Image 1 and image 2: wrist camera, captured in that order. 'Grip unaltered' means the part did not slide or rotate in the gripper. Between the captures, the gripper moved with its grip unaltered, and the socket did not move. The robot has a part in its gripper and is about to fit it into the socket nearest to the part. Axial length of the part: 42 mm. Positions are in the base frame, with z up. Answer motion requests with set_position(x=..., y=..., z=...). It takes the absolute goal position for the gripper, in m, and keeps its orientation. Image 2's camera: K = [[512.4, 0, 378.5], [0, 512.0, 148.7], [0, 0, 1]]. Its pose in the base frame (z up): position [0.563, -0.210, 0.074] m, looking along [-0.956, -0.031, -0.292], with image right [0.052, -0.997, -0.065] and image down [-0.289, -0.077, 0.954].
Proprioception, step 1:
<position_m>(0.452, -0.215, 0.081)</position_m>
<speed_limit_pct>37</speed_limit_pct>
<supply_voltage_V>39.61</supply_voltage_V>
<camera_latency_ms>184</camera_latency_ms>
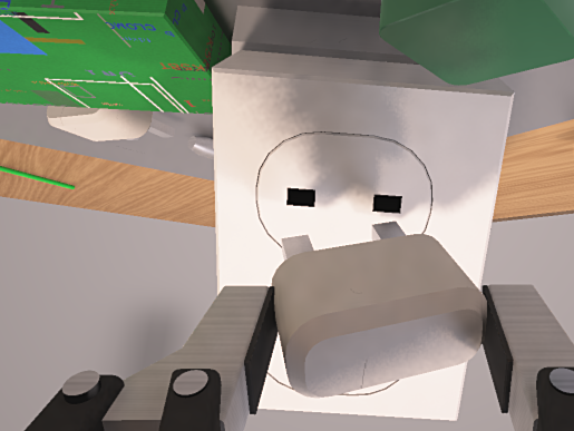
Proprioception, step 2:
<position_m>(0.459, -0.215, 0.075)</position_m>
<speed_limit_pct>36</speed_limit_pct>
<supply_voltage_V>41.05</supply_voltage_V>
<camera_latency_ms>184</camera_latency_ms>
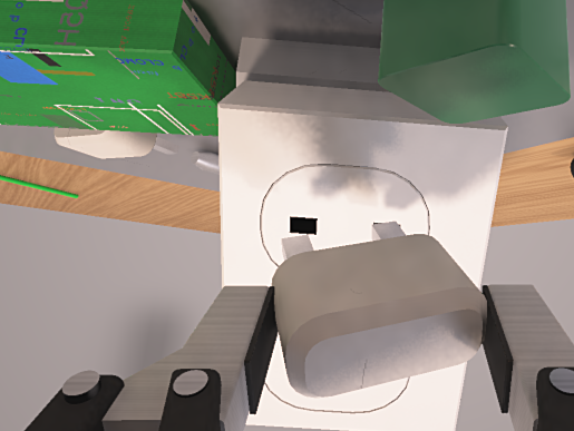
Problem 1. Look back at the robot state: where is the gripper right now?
(0.459, -0.215, 0.075)
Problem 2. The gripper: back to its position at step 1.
set_position(x=0.452, y=-0.215, z=0.081)
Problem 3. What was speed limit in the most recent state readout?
36%
